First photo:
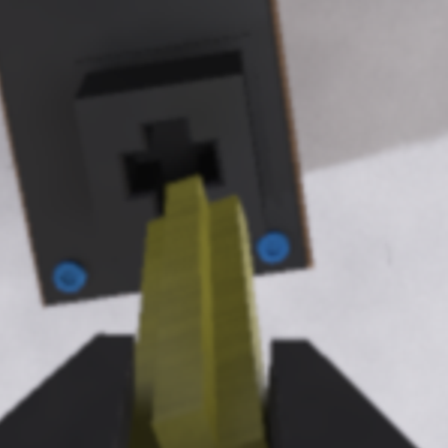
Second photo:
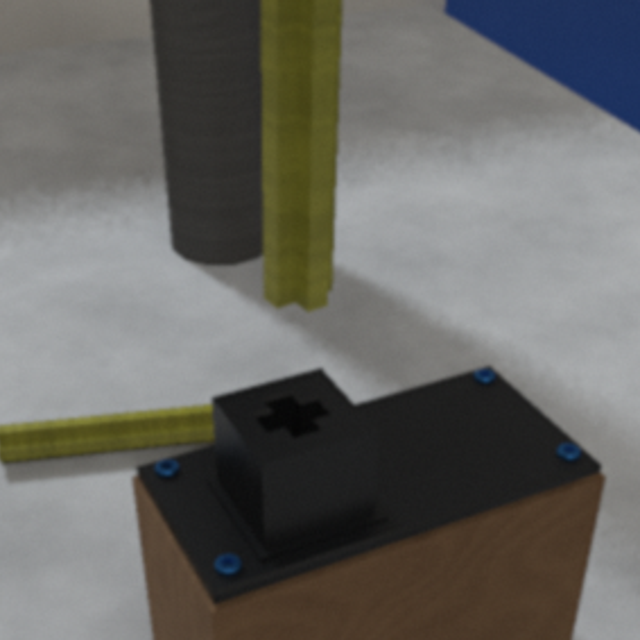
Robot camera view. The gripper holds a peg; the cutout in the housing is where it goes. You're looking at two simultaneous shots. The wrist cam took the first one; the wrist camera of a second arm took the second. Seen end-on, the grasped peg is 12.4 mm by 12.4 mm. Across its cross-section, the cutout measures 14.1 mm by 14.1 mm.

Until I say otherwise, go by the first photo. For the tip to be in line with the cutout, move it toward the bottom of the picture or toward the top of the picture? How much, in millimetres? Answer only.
0.1 mm down

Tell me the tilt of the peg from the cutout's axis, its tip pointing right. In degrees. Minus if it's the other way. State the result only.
-1.2

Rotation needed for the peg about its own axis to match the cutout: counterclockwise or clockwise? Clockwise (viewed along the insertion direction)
Clockwise

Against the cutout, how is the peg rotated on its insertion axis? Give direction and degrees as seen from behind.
Anticlockwise 8.8°

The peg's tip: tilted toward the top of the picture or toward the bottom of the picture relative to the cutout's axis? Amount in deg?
0.9 degrees down

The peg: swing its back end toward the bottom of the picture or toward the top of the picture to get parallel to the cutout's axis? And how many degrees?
0.9 degrees down

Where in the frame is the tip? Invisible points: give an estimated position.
x=197, y=223

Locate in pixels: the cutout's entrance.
x=171, y=169

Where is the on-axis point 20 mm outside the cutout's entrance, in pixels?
x=166, y=204

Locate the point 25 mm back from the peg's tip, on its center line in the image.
x=198, y=279

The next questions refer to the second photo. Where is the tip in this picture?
x=298, y=294

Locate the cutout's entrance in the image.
x=293, y=413

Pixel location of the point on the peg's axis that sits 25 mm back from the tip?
x=300, y=165

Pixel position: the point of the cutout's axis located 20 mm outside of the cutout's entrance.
x=292, y=328

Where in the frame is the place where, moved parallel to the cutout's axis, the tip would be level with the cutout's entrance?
x=299, y=425

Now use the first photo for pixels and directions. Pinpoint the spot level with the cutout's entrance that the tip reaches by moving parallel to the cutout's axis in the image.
x=200, y=169

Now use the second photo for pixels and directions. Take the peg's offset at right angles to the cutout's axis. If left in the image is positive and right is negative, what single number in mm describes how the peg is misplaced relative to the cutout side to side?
-1.3 mm

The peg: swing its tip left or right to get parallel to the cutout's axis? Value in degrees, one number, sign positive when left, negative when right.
-1.2
